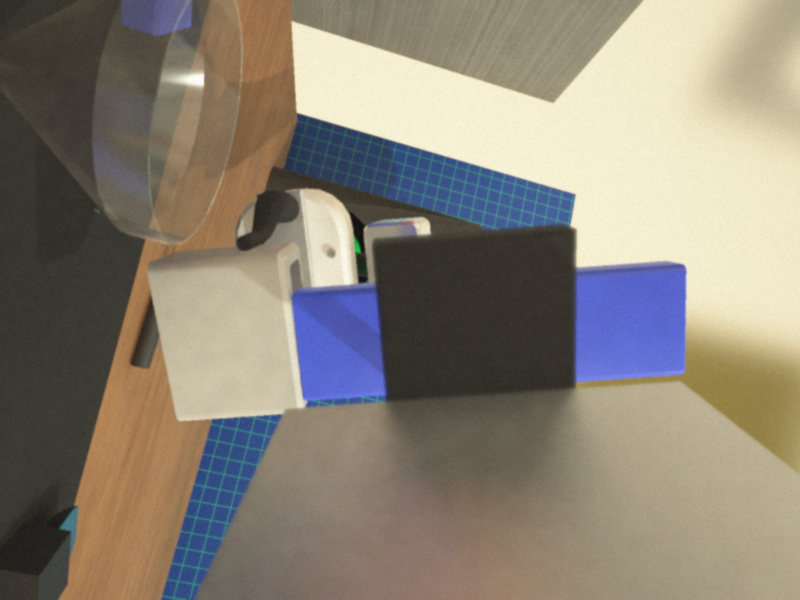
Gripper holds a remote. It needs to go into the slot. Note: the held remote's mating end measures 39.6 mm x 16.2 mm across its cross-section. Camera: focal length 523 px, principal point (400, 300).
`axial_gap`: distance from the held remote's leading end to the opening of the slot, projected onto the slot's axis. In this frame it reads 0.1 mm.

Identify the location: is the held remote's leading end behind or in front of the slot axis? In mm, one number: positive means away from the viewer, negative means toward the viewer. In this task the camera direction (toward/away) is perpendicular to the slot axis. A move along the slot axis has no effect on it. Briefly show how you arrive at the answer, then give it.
Tip at (301, 343), slot at (301, 315)
Gap along the axis ≈ 0.1 mm
Pushed straight in, it lands at (301, 343)
Its miss has a component of 1.7 px toward the viewer
Scale that way ≈ 0.58 px/mm
Offset = 1.7 / 0.58 = 2.9 mm
Answer: -2.9
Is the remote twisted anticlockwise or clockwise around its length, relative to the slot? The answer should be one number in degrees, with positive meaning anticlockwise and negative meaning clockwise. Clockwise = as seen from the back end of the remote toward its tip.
-4
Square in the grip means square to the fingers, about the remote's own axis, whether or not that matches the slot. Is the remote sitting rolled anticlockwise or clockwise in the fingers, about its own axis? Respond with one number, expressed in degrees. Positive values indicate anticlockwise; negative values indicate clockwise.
-4
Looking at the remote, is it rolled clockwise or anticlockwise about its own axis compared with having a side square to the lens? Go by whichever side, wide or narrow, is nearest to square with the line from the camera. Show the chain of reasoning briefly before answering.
Across its tip, its midline runs from (295, 290) to (307, 394)
Square to the camera, that would run from (298, 290) to (304, 397)
So it's rolled about 14° anticlockwise
Answer: anticlockwise
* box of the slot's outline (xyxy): [289, 257, 311, 375]
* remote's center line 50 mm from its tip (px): (437, 333)
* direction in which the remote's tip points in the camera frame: [-1.00, 0.07, 0.02]
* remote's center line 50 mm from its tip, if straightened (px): (437, 333)
